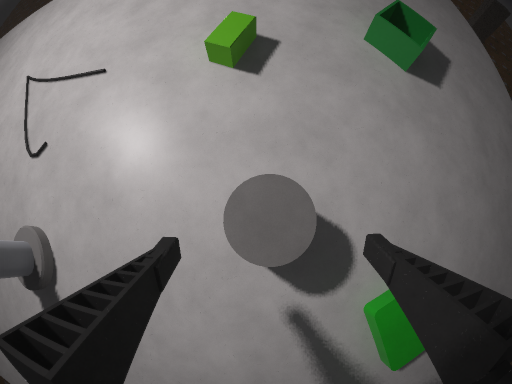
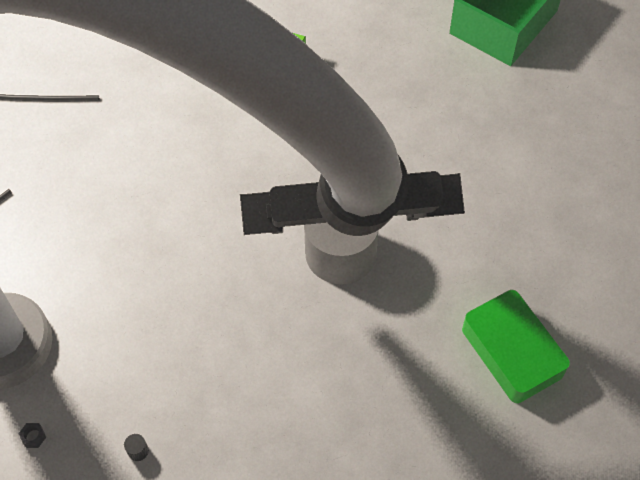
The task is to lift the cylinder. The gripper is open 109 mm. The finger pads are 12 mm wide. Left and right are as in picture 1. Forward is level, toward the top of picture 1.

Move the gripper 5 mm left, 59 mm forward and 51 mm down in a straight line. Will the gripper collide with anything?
No
